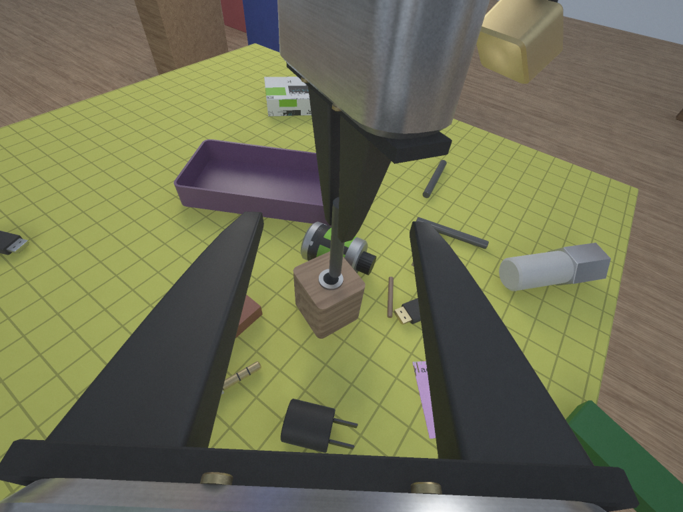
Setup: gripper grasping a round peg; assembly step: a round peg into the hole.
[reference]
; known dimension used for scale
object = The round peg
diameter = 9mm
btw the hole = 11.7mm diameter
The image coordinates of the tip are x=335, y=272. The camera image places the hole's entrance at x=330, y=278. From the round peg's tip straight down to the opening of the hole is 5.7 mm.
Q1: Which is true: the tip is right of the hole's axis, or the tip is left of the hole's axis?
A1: Right
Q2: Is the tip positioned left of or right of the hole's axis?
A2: Right
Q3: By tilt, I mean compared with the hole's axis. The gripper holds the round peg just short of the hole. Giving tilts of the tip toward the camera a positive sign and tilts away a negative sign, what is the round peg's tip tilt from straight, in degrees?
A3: -7°
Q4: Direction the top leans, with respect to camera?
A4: Toward the camera.
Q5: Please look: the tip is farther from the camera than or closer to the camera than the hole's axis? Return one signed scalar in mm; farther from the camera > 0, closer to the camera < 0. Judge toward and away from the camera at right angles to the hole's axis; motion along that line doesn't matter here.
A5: +1.3
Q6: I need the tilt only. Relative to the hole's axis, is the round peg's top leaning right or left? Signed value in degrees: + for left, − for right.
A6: 0
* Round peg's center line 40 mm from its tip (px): x=337, y=241
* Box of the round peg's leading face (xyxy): [329, 268, 340, 277]
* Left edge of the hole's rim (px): x=323, y=277
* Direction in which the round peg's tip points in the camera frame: [-0.06, 0.55, 0.84]
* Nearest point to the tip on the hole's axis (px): x=331, y=273
